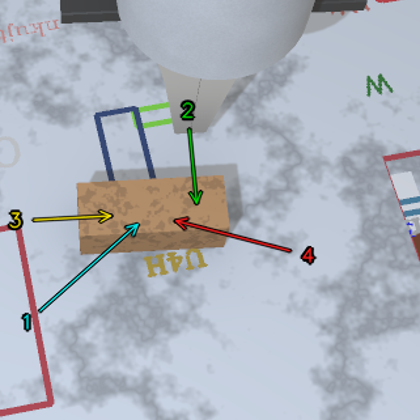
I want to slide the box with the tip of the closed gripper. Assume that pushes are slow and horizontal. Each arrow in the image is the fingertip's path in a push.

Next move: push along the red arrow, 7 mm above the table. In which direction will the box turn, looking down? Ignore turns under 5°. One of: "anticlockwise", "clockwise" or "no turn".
no turn
